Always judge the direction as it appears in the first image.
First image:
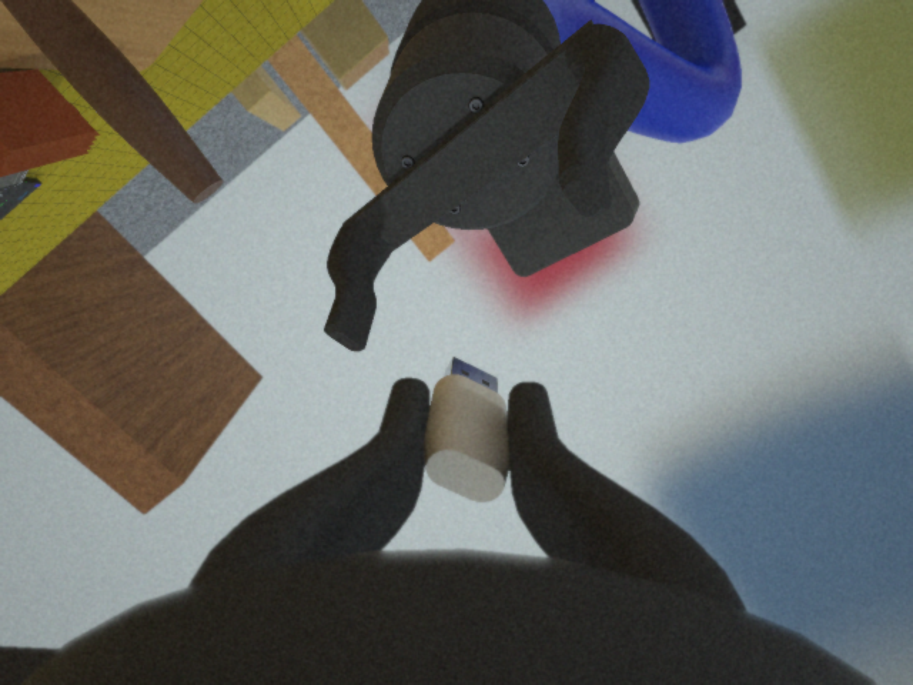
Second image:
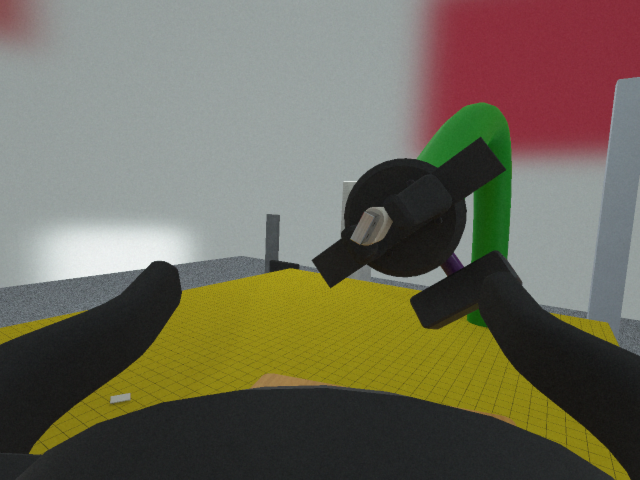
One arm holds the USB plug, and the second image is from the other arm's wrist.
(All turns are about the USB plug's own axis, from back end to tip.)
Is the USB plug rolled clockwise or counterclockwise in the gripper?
Clockwise
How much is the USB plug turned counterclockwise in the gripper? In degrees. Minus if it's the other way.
-27
